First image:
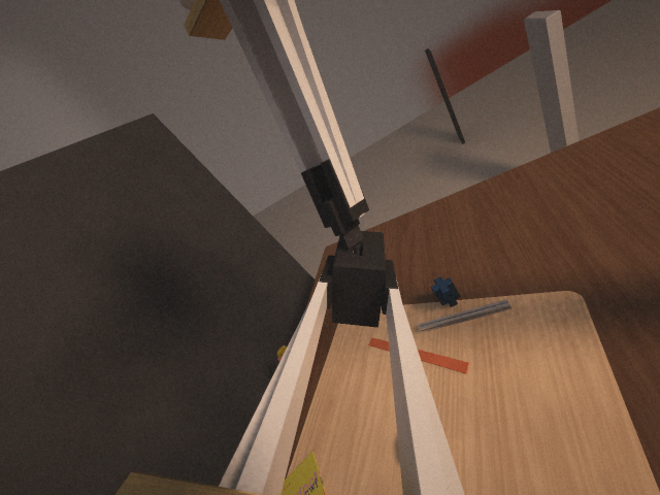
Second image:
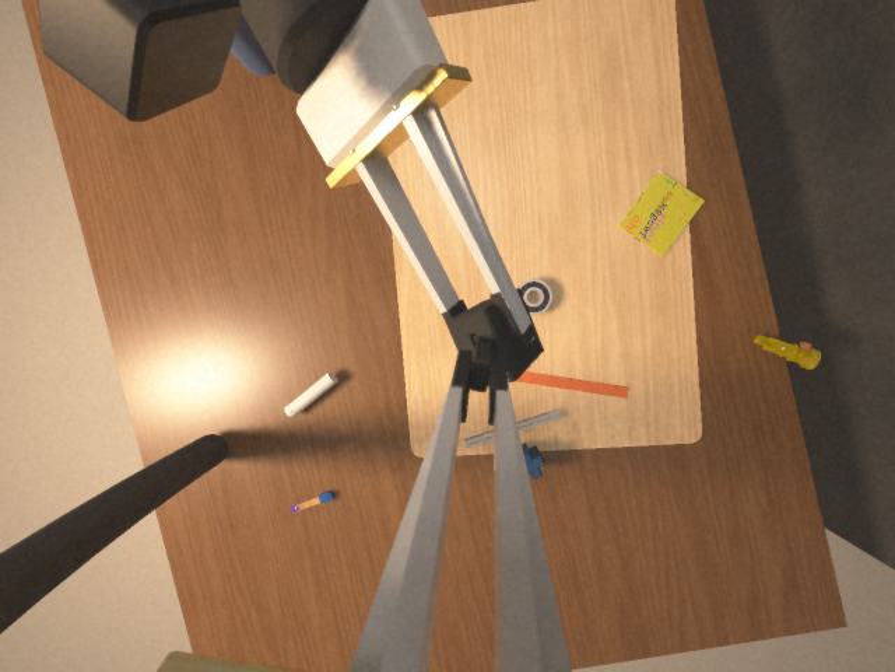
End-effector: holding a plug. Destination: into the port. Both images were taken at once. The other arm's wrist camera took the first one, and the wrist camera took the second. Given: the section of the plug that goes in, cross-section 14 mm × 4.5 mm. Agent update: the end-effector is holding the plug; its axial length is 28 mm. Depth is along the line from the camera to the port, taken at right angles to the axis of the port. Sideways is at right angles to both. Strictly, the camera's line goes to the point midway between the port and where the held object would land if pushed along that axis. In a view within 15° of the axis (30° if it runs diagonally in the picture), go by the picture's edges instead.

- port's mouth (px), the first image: [358, 248]
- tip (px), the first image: [353, 244]
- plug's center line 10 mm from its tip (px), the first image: [347, 228]
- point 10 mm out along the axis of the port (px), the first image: [359, 232]
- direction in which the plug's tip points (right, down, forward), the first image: [0.39, 0.89, 0.25]
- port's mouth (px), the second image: [477, 346]
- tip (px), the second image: [482, 349]
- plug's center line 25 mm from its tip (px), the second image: [480, 372]
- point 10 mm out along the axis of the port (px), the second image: [467, 353]
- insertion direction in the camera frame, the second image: [0.55, -0.34, 0.77]
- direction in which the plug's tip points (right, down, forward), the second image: [0.10, -0.37, 0.92]
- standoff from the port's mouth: 1.4 mm
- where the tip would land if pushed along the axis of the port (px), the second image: [483, 348]
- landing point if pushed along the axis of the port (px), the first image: [353, 246]
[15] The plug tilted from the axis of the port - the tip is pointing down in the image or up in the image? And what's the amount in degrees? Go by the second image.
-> up, 18°
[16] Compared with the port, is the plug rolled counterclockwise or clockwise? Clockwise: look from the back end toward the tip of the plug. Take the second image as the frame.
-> clockwise
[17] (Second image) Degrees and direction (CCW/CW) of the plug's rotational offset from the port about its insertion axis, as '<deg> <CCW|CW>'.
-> 34 CW
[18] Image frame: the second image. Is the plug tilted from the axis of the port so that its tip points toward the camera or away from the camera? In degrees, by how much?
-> away, 21°
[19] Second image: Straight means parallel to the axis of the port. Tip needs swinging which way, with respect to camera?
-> Toward the camera.
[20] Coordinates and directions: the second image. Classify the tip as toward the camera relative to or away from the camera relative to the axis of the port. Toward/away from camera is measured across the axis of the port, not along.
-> toward
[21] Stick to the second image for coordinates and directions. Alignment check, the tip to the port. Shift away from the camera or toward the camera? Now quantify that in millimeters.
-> away, 2.1 mm
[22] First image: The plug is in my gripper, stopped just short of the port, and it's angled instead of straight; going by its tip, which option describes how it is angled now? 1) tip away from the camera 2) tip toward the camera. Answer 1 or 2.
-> 2
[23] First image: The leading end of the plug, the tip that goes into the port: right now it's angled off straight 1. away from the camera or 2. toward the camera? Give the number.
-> 2
